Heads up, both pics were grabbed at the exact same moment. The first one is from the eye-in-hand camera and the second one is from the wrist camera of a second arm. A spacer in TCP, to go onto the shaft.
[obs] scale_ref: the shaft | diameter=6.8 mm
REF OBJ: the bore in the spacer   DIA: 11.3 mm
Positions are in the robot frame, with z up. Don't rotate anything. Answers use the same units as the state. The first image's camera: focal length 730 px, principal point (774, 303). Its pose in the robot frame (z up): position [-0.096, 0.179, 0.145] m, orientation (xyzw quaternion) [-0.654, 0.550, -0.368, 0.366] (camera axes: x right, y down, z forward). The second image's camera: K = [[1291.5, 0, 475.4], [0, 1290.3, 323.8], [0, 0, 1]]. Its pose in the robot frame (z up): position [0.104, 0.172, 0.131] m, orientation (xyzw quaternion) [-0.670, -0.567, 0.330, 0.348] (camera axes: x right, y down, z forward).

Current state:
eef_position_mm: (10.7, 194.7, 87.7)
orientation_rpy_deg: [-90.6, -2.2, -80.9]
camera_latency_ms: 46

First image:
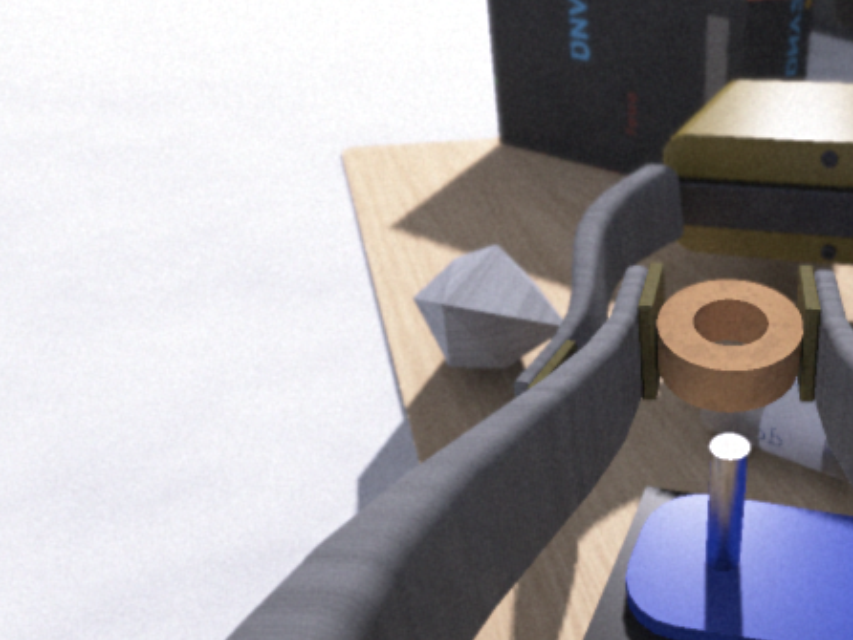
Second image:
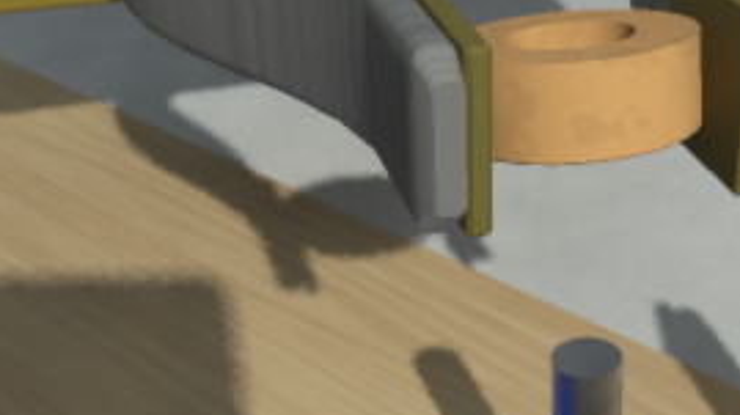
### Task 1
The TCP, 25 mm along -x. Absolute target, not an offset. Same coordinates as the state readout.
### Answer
(-14.3, 194.7, 87.7)
